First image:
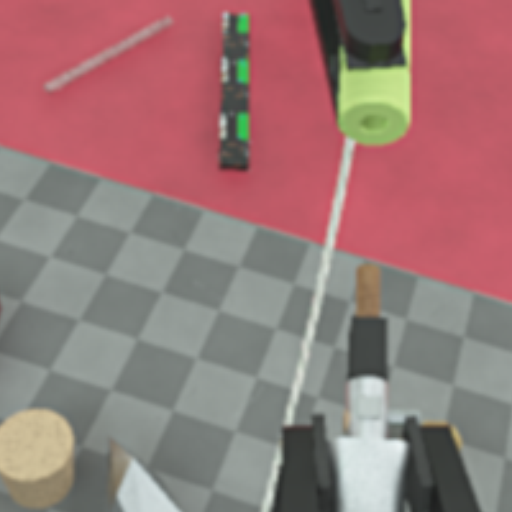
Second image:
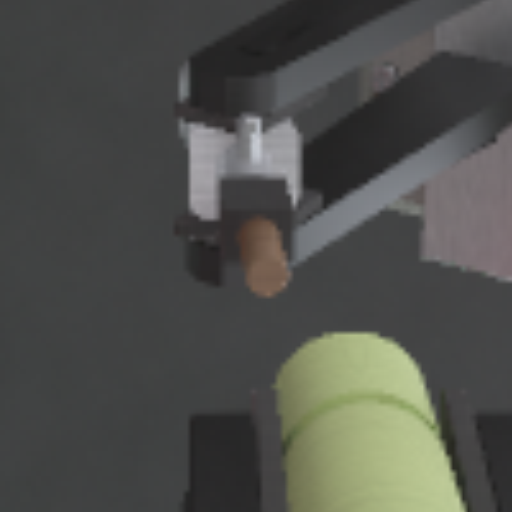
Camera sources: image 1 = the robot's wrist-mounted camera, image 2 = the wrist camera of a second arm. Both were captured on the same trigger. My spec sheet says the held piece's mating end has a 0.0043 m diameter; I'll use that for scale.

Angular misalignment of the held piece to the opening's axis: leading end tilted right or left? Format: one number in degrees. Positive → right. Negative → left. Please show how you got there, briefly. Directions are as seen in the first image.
Leading end at [368, 269]
30 mm back along its center line: [366, 435]
If it were straight, that would be at [363, 433]
The difference has a component of 3.2 px right
At about 6.39 px/mm, that's 3.2 / 6.39 = 0.5 mm
Its rear end leans asin(0.5 / 30) = 1° that way, so its leading end points left
Answer: -1
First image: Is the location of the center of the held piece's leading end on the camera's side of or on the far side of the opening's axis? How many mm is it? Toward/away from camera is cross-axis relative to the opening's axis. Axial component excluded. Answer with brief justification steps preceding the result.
The first image: leading end at [368, 269], opening at [373, 124]
The second image: leading end at [267, 277], opening at [348, 401]
Let g be the gap along the axis, d the offset away from the first image's camera, and s the offset to the right in the first image
s ≈ -0.2 mm
In the first image it looks 24.9 mm out along the axis: 0.76 g + 0.65 d = 24.9
In the second image it looks -5.3 mm across the axis (right is positive): -0.95 d + 0.3 s = -5.3
Solving: g = 28.0 mm, d = 5.5 mm
Answer: 5.5 mm to the far side
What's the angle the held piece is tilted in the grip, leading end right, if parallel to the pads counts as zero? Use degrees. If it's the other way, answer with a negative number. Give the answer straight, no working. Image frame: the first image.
4
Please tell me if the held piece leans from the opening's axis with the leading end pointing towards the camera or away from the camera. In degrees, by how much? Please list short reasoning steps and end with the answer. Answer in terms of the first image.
If it were straight, the held piece would be seen about 59° from end-on
It's seen about 61° from end-on
Its rear end leans 61 - 59 = 2° away from the camera, so its leading end points towards the camera
Answer: 2 degrees towards
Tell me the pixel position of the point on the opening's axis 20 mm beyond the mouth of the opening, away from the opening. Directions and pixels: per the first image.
[371, 213]
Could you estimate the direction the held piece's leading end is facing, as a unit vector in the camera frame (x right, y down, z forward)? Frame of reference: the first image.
[0.04, -0.87, 0.49]
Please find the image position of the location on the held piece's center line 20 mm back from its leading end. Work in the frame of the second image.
[252, 207]
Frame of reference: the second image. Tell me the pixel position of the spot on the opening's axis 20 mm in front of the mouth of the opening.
[328, 310]
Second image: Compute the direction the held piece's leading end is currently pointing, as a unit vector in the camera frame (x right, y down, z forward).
[0.08, 0.27, -0.96]
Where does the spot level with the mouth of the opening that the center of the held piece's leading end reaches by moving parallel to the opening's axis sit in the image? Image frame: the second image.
[283, 399]
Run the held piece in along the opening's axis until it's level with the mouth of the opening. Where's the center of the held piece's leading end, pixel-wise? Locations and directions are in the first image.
[371, 142]
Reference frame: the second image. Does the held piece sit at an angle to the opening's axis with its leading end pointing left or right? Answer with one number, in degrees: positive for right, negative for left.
2
